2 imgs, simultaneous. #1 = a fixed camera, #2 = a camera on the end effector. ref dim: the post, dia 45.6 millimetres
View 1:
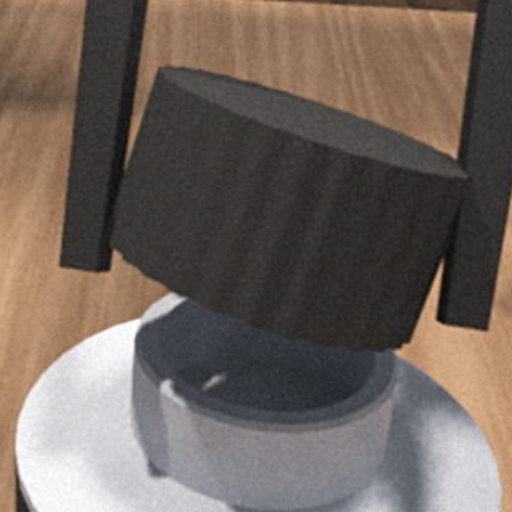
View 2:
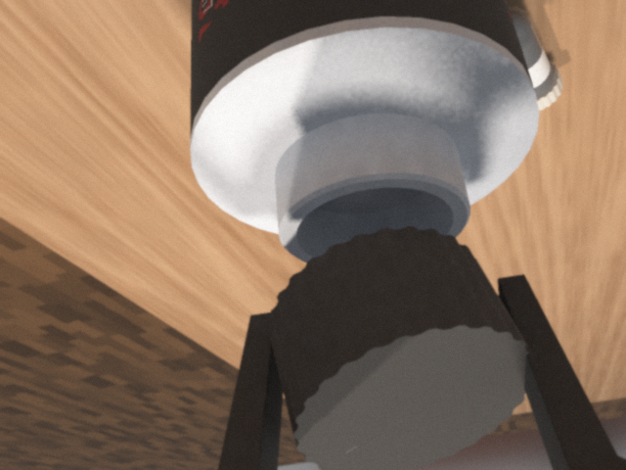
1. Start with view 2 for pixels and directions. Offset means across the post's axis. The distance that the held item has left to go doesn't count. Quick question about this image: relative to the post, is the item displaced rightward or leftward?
It's displaced leftward.
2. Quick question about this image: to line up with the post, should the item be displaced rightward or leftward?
It should be displaced rightward.
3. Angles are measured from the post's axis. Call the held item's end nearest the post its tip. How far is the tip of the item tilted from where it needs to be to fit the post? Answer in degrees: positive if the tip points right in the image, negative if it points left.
-11°
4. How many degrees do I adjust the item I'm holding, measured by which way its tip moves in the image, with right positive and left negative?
11°
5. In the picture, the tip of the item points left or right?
left
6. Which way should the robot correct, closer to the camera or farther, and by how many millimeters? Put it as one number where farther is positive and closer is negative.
-7.2 mm
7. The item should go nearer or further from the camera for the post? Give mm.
Nearer, 7.2 mm.
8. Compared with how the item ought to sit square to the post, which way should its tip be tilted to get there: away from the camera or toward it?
Toward it
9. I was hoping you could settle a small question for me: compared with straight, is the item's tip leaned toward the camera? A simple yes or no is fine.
No
